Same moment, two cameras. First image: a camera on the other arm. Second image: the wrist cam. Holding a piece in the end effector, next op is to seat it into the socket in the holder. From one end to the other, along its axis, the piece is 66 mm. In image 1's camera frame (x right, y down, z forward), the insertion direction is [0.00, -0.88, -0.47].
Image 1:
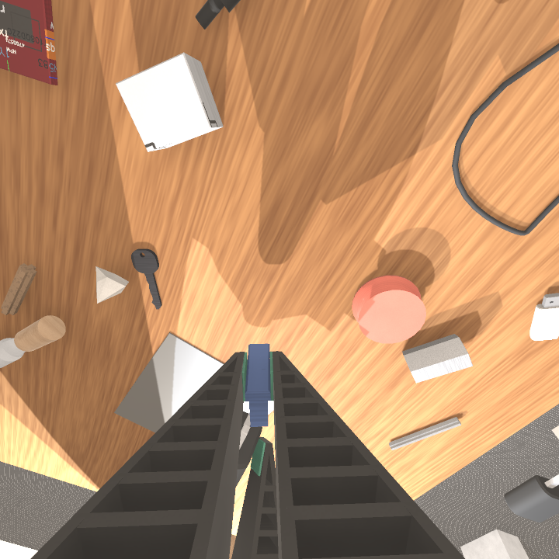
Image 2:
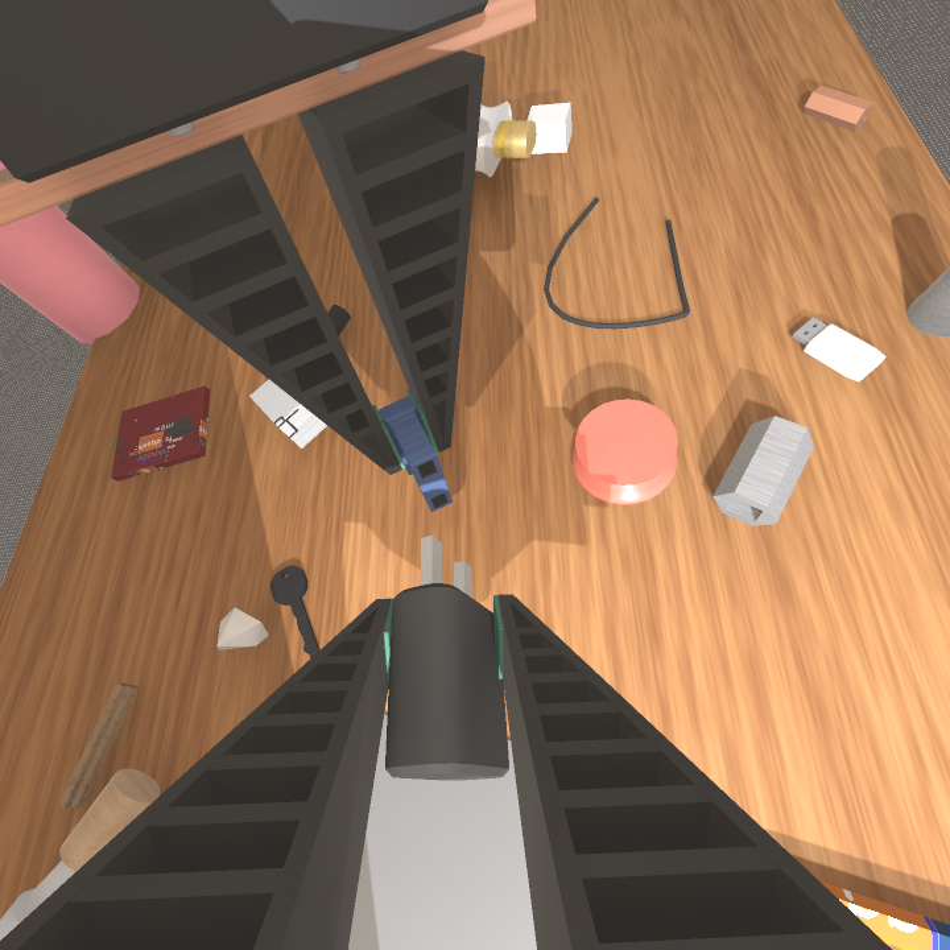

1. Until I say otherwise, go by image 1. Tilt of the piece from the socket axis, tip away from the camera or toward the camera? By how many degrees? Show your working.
Tip at [251, 415]
10 mm back along its center line: [246, 426]
If it were straight, that would be at [252, 426]
The difference has a component of 0.4 px toward the camera
At about 1.39 px/mm, that's 0.4 / 1.39 = 0.3 mm
Its back end leans asin(0.3 / 10) = 2° that way, so its tip points away from the camera
Answer: 2° away

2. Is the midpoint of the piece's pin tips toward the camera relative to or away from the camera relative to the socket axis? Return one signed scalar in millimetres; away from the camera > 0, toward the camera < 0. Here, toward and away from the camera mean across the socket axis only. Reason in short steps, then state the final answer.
Image 1: tip at [251, 415], socket at [259, 401]
Image 2: tip at [447, 552], socket at [434, 486]
Let g be the gap along the axis, d the offset away from image 1's camera, and s the offset to the right in image 1
s ≈ -5.0 mm
In image 1 it looks 8.1 mm out along the axis: 0.66 g - 0.75 d - 0.02 s = 8.1
In image 2 it looks 21.9 mm out along the axis: 0.85 g + 0.52 d + 0.06 s = 21.9
Solving: g = 21.2 mm, d = 8.0 mm
Answer: +8.0

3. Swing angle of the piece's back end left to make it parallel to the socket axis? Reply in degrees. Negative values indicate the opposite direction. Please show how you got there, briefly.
Tip at [251, 415]
10 mm back along its center line: [246, 426]
If it were straight, that would be at [252, 426]
The difference has a component of 6.2 px left
At about 1.61 px/mm, that's 6.2 / 1.61 = 3.9 mm
Its back end leans asin(3.9 / 10) = 23° that way, so its tip points right
Answer: -23

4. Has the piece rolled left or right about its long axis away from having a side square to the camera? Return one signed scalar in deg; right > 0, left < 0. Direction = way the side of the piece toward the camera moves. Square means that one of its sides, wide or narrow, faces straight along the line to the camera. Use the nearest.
+2

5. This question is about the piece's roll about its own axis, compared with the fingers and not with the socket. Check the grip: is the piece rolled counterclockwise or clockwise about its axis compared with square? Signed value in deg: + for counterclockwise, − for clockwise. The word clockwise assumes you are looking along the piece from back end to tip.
+26

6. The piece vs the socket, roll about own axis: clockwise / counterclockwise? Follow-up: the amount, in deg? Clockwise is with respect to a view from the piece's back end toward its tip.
18° counterclockwise

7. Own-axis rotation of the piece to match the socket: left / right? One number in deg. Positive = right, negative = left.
+18

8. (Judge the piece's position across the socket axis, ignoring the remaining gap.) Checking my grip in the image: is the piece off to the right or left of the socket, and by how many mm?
Left, 5.0 mm

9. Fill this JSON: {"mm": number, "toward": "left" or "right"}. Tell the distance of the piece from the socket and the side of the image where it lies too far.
{"mm": 5.0, "toward": "left"}
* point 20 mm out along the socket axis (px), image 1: [260, 425]
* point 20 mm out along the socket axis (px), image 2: [457, 532]
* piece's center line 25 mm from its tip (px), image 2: [449, 625]
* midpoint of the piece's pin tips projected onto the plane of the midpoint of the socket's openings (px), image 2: [424, 503]
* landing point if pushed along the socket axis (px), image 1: [250, 390]
